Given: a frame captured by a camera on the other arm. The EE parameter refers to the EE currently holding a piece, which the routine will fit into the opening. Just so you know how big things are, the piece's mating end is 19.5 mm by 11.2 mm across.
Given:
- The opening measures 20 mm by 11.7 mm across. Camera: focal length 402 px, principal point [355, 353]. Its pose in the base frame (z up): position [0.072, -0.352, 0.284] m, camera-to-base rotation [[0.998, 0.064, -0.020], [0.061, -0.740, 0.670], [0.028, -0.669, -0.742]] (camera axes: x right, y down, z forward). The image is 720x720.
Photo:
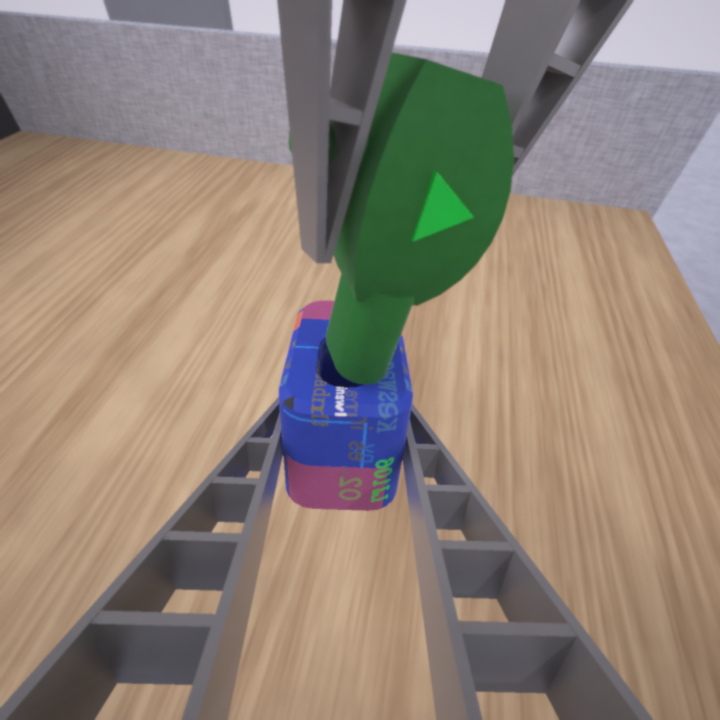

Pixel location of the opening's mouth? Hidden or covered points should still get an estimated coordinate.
[346, 357]
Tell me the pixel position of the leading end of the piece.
[354, 355]
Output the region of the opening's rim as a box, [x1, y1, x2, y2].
[319, 333, 373, 385]
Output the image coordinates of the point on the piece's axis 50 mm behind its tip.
[436, 91]
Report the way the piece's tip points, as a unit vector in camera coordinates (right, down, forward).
[-0.24, 0.78, 0.57]
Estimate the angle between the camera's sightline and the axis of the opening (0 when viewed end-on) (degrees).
54.8 degrees
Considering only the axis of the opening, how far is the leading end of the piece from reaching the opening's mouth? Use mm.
2 mm
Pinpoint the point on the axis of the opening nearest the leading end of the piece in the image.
[346, 351]
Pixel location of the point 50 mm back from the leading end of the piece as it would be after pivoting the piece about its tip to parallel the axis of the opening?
[370, 78]
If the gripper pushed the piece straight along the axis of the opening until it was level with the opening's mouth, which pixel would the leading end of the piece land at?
[353, 361]
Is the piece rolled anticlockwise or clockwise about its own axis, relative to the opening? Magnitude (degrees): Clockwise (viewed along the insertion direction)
Anticlockwise, 17.5 degrees
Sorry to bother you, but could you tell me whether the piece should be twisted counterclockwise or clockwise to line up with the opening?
Clockwise
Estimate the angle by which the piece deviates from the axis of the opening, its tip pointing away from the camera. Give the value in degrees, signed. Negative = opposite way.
1.0
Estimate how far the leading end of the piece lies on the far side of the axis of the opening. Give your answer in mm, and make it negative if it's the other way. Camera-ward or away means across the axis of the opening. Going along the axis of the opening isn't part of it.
-1
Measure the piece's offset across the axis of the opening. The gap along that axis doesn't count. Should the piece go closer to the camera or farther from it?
Farther
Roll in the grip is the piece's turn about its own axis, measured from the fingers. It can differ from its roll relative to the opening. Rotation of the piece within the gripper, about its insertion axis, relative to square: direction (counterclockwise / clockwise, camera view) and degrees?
clockwise, 16.4°
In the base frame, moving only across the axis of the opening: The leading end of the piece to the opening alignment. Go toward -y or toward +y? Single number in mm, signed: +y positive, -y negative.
1
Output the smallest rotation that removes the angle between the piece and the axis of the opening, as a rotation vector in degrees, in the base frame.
[-1, -11, 3]
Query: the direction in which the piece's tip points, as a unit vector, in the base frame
[-0.21, -0.21, -0.95]
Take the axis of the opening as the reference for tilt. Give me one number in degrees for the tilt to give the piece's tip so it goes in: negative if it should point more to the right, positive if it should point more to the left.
-11.3°
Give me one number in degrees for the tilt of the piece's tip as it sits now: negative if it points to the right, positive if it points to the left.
+11.3°
